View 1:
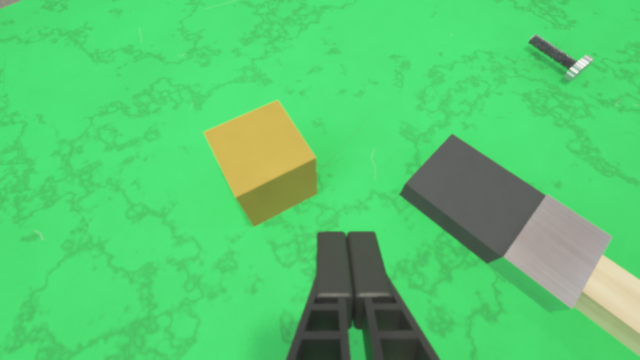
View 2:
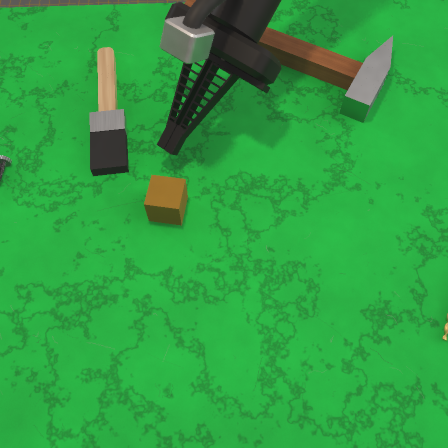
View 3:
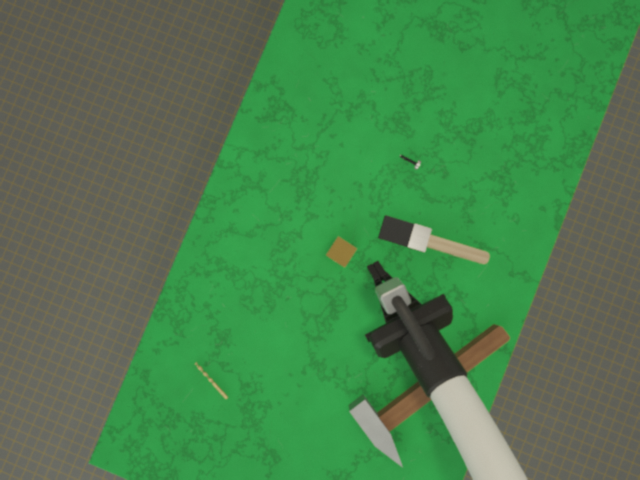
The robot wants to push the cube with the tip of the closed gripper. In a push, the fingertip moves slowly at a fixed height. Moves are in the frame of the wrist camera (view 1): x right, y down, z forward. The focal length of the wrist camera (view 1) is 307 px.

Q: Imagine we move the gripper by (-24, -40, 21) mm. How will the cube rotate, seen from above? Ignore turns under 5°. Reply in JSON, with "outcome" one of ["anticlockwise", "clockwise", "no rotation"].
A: {"outcome": "anticlockwise"}

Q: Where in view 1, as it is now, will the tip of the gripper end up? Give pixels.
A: (280, 134)

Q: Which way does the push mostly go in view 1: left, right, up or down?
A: up

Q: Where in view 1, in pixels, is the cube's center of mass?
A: (265, 165)

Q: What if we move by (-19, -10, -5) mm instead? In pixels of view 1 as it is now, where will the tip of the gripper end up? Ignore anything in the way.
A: (285, 218)
